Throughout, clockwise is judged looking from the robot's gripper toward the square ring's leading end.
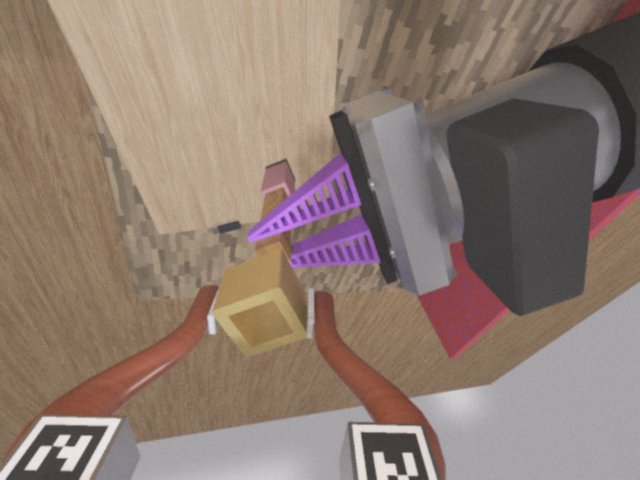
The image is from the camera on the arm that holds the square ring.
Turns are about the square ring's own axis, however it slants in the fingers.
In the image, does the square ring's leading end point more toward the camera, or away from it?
away
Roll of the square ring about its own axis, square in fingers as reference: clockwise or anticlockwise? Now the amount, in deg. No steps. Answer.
anticlockwise, 26°
